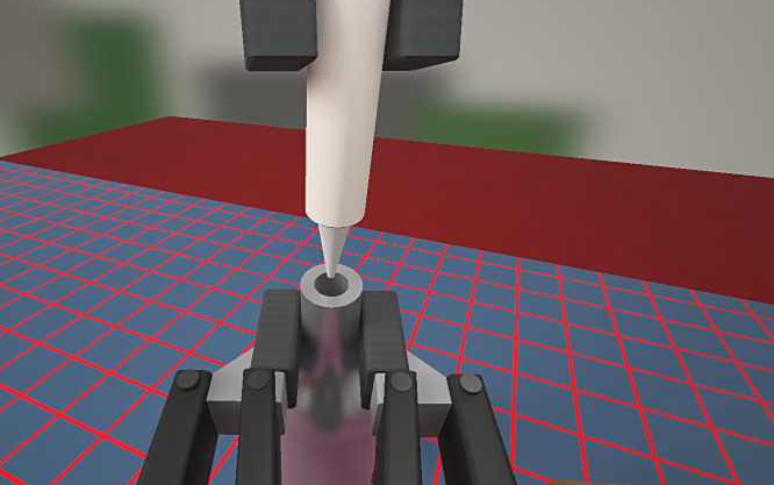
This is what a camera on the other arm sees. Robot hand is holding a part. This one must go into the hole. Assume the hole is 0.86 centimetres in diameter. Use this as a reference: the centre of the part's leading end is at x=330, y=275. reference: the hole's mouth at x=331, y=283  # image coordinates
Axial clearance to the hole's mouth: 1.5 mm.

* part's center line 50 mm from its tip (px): x=345, y=57
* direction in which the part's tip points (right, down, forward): [-0.05, 0.79, 0.61]
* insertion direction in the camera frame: [-0.03, 0.78, 0.62]
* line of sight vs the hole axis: 46 deg
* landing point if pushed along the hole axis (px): x=330, y=280
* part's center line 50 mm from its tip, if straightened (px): x=337, y=57

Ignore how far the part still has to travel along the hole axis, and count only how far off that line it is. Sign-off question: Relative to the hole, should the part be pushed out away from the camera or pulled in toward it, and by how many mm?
In toward the camera, 1.4 mm

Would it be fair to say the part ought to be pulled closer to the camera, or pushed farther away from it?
pulled

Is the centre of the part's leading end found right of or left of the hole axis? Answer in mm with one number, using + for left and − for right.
0.2

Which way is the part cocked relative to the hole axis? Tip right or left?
left

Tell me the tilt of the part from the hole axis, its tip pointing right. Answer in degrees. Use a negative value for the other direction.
-2
